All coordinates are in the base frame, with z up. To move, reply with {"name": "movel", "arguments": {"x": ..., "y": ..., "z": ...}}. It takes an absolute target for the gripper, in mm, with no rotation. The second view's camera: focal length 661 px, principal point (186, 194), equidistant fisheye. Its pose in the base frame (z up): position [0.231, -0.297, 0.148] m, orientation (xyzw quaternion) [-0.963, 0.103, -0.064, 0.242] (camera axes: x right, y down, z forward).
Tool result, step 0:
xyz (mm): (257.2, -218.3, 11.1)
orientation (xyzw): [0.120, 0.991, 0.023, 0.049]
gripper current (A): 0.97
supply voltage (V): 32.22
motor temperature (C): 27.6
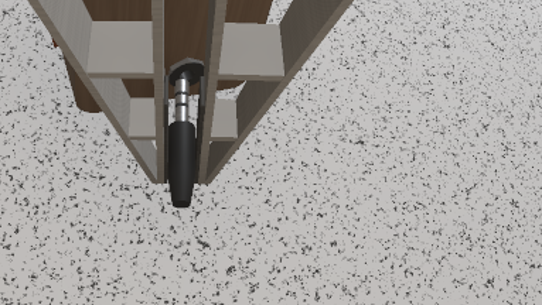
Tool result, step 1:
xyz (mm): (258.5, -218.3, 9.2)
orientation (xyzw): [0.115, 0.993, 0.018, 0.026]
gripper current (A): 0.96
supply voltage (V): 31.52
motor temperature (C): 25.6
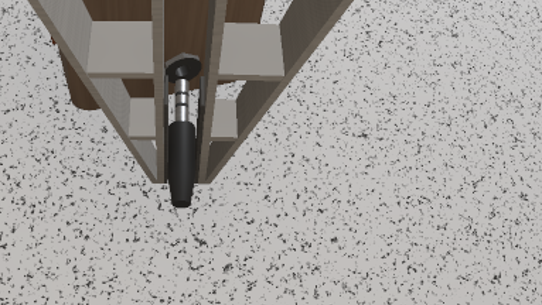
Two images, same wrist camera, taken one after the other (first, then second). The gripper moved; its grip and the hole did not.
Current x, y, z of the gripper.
(258.5, -218.3, 9.2)
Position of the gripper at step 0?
(257.2, -218.3, 11.1)
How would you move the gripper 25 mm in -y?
{"name": "movel", "arguments": {"x": 258.5, "y": -243.3, "z": 9.2}}
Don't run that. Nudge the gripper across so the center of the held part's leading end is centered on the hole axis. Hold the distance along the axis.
{"name": "movel", "arguments": {"x": 259.4, "y": -218.2, "z": 10.6}}
